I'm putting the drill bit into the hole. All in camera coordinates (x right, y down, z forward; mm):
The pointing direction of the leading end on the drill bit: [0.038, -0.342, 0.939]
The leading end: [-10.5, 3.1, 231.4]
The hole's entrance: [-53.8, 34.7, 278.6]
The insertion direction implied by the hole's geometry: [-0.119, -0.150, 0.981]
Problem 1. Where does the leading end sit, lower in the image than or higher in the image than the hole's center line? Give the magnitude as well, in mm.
38.4 mm higher
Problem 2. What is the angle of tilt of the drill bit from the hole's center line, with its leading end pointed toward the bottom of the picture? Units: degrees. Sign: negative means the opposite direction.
-11
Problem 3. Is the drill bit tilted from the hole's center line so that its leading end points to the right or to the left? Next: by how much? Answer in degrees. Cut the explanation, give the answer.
9 degrees right
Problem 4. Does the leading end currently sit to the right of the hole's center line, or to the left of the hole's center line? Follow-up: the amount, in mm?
38.0 mm right
